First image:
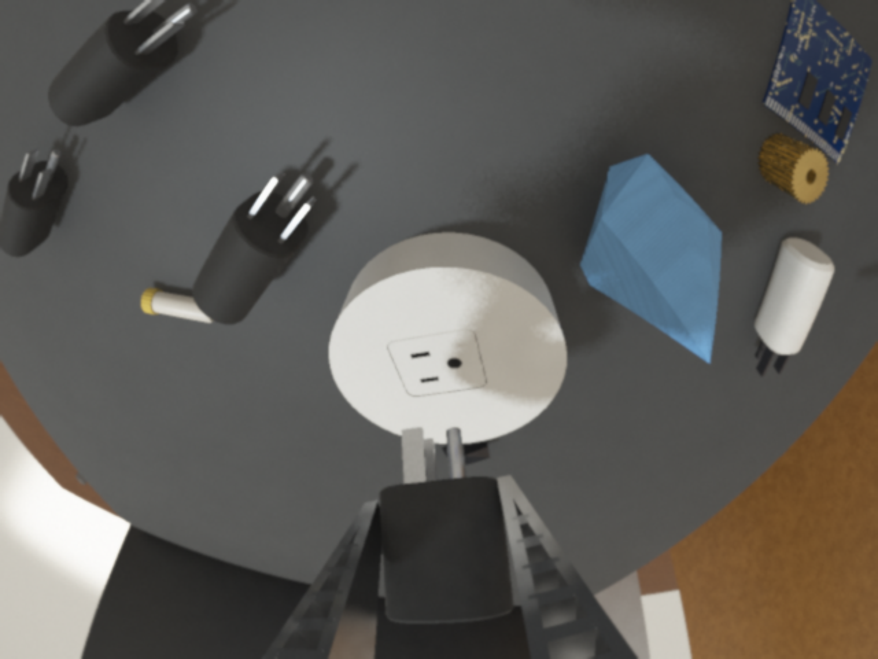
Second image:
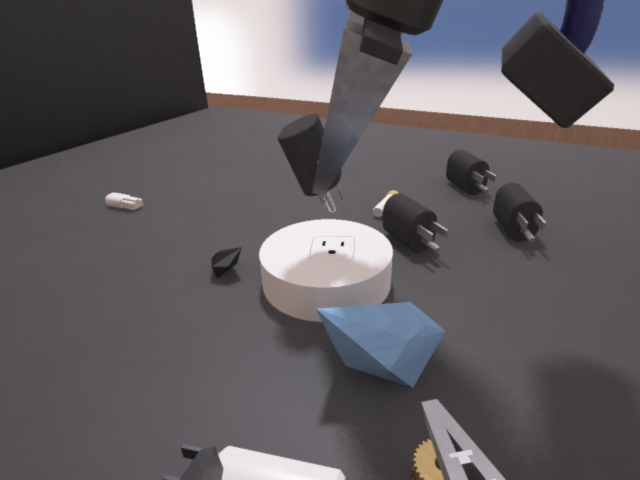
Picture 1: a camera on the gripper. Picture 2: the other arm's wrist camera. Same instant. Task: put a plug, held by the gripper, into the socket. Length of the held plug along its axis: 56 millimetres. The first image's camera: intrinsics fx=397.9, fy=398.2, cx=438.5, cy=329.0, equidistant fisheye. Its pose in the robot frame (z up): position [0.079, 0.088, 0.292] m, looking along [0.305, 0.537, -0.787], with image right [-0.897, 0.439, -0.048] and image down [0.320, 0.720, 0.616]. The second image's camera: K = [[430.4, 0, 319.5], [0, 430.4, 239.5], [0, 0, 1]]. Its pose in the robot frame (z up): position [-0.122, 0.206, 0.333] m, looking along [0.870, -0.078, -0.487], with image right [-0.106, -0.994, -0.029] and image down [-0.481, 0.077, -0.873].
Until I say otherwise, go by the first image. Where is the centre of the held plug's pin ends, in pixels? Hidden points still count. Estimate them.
(434, 431)
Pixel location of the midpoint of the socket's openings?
(438, 365)
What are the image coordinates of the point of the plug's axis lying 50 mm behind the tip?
(448, 597)
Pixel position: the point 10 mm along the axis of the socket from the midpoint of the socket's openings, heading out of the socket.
(437, 385)
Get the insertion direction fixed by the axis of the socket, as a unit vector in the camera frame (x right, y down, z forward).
[0.05, -0.62, 0.79]
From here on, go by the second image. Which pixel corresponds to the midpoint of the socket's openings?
(332, 247)
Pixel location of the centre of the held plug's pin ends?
(333, 205)
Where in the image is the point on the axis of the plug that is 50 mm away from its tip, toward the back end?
(301, 134)
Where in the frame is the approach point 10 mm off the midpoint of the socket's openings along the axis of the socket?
(332, 234)
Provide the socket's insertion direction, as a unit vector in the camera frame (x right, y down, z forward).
[0.03, 0.87, 0.49]
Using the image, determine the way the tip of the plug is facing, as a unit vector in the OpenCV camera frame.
[0.39, 0.80, 0.45]
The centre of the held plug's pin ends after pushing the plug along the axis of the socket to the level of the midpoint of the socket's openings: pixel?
(334, 248)
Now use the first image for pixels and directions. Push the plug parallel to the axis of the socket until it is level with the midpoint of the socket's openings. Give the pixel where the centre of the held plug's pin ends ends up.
(439, 362)
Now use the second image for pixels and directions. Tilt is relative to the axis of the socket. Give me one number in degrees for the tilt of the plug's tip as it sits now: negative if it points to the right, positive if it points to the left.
-22°
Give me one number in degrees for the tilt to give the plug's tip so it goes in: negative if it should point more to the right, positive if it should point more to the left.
+22°
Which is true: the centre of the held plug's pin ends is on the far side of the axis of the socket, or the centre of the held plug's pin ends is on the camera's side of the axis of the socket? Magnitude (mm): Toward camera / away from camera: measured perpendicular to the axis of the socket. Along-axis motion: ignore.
camera's side, 0.7 mm
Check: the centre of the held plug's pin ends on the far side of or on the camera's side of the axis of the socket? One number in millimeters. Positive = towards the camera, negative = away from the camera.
0.7
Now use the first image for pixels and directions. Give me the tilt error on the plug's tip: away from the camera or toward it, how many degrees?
Toward the camera, 20°
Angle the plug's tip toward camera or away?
away
